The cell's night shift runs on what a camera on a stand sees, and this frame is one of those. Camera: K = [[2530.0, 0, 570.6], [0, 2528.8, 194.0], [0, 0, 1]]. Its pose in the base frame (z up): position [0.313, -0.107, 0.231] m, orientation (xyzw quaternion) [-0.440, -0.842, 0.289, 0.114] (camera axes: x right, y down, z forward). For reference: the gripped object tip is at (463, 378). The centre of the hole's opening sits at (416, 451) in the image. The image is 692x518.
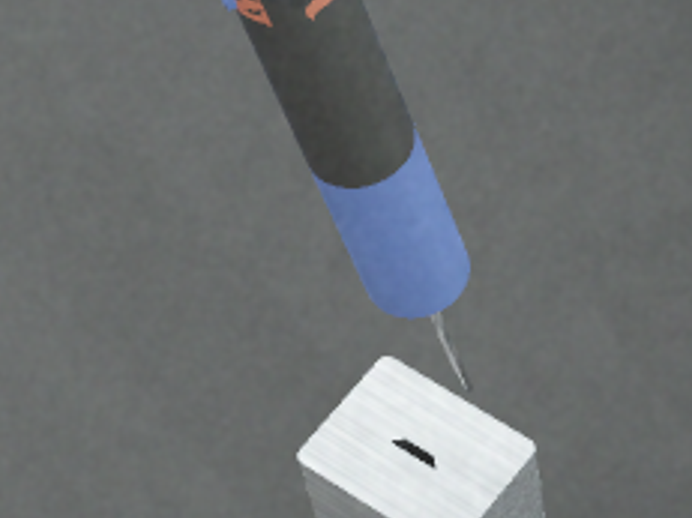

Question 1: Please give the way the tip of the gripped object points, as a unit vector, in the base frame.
[-0.01, 0.21, -0.98]
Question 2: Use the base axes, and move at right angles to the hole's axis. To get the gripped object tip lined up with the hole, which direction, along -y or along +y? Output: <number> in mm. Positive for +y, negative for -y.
-3.6
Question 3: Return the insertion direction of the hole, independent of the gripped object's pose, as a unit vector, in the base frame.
[0.00, 0.00, -1.00]
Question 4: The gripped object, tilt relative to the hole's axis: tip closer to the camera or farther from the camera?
Closer
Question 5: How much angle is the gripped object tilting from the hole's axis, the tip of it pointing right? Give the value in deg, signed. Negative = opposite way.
9
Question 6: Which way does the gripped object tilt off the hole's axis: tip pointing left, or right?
Right
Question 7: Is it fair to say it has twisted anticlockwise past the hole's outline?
No
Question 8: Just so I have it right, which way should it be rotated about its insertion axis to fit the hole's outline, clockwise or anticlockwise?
Anticlockwise
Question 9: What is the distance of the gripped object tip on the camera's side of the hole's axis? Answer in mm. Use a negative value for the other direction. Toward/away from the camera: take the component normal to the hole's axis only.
-0.1
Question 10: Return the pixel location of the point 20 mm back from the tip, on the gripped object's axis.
(397, 228)
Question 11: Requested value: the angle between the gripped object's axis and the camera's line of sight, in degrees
42
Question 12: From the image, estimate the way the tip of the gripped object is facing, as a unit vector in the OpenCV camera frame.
[0.24, 0.66, 0.71]
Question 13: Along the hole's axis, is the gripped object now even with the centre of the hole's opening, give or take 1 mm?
No
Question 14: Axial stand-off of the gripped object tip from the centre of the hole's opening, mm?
10.3 mm
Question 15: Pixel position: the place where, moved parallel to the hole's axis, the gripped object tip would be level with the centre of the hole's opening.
(474, 438)
